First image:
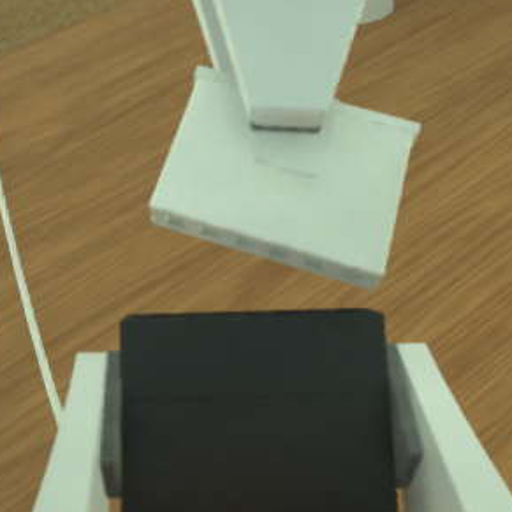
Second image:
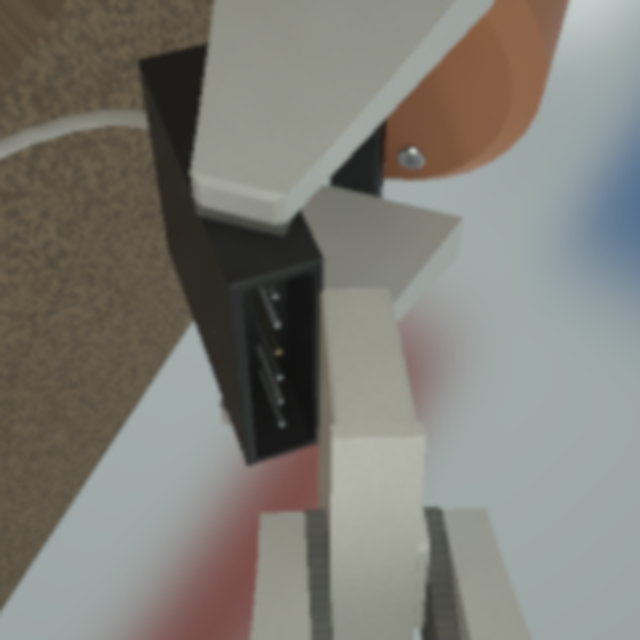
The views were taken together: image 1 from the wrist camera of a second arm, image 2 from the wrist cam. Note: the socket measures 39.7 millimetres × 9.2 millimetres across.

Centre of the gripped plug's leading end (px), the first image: (261, 248)
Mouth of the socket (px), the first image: (249, 312)
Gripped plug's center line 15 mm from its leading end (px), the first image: (284, 170)
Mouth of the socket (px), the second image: (282, 374)
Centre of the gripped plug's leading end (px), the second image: (352, 417)
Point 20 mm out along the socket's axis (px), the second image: (336, 503)
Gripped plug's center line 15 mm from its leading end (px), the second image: (362, 500)
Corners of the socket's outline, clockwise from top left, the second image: (241, 291), (313, 270), (315, 440), (256, 460)
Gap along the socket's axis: 11 mm
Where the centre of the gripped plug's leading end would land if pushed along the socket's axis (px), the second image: (323, 353)
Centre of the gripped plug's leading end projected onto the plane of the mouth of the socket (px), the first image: (264, 314)

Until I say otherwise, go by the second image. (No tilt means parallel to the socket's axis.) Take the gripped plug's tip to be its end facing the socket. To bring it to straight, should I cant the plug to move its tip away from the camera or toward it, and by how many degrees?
Tip toward the camera, 24°

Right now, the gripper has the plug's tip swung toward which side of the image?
Right

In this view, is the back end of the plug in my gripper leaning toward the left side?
Yes

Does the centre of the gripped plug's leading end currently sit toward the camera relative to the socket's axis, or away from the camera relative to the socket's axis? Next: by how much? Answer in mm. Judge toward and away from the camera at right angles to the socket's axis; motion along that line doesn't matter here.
1 mm toward

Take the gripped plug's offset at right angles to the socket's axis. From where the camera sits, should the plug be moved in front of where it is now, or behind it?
behind

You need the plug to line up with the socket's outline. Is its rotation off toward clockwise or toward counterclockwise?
It's off toward clockwise.

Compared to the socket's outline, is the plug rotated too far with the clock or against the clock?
with
